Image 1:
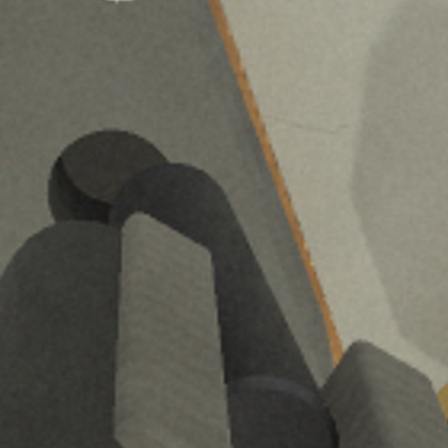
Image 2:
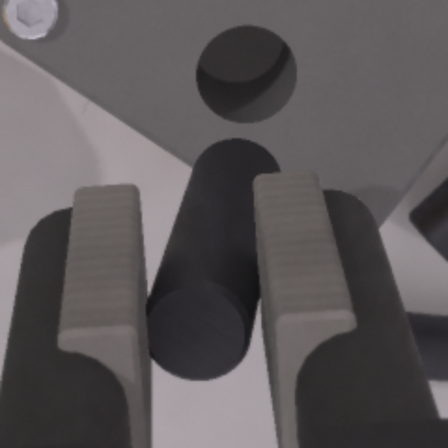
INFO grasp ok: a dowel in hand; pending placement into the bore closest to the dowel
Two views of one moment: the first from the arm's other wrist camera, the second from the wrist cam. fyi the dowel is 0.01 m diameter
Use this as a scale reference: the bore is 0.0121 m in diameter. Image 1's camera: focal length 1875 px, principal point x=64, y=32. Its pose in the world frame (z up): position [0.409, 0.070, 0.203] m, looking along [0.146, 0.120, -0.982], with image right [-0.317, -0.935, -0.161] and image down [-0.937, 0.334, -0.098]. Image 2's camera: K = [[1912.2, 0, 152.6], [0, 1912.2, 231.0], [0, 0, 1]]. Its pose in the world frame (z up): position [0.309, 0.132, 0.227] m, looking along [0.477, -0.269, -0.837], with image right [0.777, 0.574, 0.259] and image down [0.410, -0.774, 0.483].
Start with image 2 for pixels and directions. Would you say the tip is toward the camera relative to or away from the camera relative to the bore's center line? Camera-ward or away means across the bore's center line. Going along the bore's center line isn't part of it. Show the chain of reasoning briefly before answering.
Image 2: tip at x=237, y=180, bore at x=246, y=74
Image 1: tip at x=169, y=219, bore at x=112, y=193
Let g be the gap along the axis, d the offset away from image 2's camera, and s the offset to the right in image 2
s ≈ -3.7 mm
In image 2 it looks 10.8 mm out along the axis: 0.27 g + 0.96 d + 0.03 s = 10.8
In image 1 it looks 1.4 mm out along the axis: 0.26 g - 0.94 d - 0.23 s = 1.4
Solving: g = 21.4 mm, d = 5.3 mm
Final answer: Away

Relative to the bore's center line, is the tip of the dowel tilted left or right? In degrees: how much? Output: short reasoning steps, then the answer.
Tip at x=237, y=180
30 mm back along its center line: x=208, y=285
If it were straight, that would be at x=257, y=281
The difference has a component of 49.0 px left
At about 10.57 px/mm, that's 49.0 / 10.57 = 4.6 mm
Its tail end leans asin(4.6 / 30) = 9° that way, so its tip points right
Final answer: Right, 9°
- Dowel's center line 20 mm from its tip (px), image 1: x=206, y=317
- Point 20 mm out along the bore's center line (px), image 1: x=103, y=257
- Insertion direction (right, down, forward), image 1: [0.06, -0.18, 0.98]
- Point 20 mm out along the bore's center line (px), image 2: x=259, y=123
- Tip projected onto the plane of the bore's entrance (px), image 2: x=226, y=123
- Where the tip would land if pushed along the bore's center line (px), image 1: x=170, y=155

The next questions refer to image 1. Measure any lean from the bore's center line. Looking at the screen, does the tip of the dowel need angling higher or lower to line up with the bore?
Lower
